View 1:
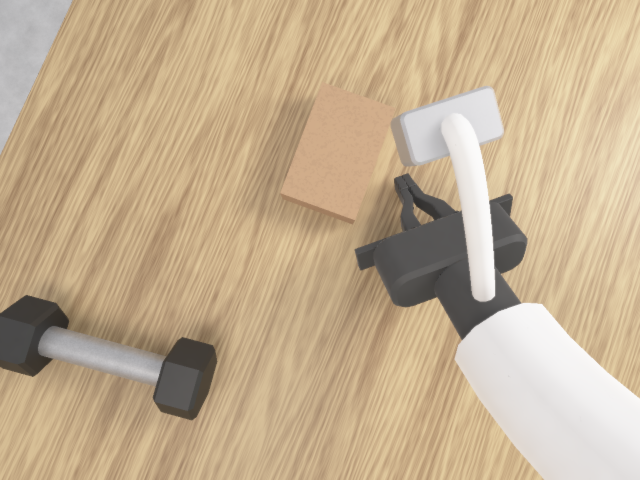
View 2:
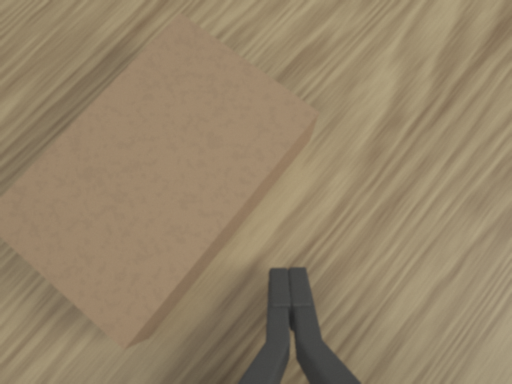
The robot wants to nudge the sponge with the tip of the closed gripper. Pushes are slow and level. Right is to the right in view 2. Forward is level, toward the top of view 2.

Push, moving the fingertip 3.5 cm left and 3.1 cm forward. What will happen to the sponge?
It slides along with almost no turn.

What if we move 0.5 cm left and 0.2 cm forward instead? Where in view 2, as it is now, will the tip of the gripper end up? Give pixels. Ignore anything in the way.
[274, 276]
